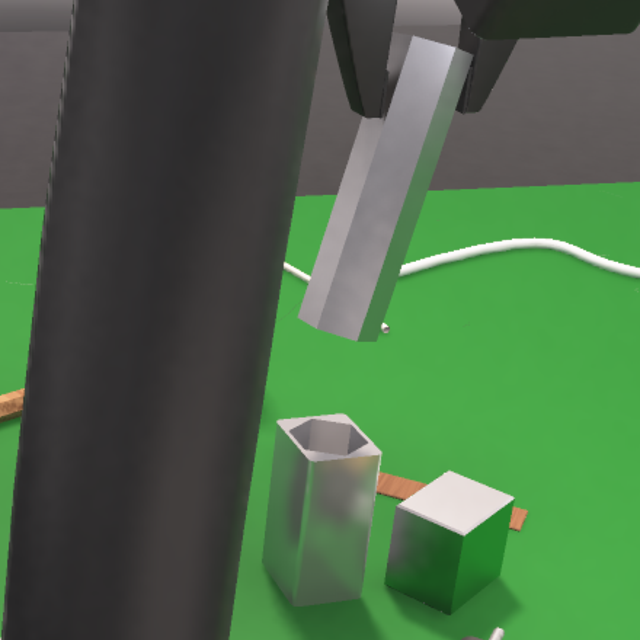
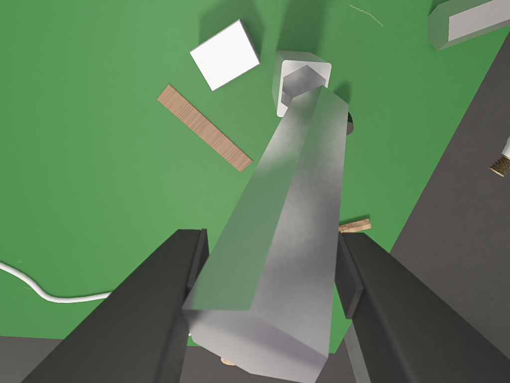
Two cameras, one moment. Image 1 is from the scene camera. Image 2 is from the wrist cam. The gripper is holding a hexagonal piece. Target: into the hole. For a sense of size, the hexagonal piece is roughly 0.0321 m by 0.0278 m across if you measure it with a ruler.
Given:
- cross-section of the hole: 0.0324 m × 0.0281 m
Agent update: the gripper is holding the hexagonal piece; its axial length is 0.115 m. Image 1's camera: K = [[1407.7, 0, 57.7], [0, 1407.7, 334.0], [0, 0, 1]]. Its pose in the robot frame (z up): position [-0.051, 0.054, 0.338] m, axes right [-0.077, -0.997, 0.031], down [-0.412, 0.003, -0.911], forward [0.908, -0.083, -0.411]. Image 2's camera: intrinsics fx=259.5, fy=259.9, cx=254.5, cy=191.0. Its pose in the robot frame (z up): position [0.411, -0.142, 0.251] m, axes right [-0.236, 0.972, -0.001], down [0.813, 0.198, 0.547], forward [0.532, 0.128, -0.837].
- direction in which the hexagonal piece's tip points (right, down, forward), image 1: [-0.27, 0.94, 0.20]
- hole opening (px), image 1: [328, 436]
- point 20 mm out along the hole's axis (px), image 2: [308, 98]
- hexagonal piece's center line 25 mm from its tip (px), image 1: [356, 269]
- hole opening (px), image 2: [302, 91]

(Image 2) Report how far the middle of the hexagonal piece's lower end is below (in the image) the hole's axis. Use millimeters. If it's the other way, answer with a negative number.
2

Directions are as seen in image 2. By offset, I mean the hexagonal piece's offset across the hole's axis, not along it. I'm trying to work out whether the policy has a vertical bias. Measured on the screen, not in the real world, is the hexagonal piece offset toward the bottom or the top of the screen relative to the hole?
Bottom
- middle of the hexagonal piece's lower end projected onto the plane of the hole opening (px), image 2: [303, 95]
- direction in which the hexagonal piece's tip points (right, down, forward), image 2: [0.29, -0.62, 0.73]
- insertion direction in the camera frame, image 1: [-0.03, 0.91, 0.41]
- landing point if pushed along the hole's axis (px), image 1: [323, 434]

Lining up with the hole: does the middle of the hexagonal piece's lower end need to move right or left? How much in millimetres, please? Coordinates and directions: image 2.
1 mm left
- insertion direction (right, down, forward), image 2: [0.00, -0.55, 0.84]
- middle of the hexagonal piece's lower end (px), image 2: [317, 116]

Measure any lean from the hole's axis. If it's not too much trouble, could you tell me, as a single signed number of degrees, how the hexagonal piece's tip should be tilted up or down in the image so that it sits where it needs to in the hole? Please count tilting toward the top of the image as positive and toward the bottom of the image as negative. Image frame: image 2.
-7°

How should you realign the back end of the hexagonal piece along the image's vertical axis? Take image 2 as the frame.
Tilt it up
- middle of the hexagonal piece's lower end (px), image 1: [336, 329]

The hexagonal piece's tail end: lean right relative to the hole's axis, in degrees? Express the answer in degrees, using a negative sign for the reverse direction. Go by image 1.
11
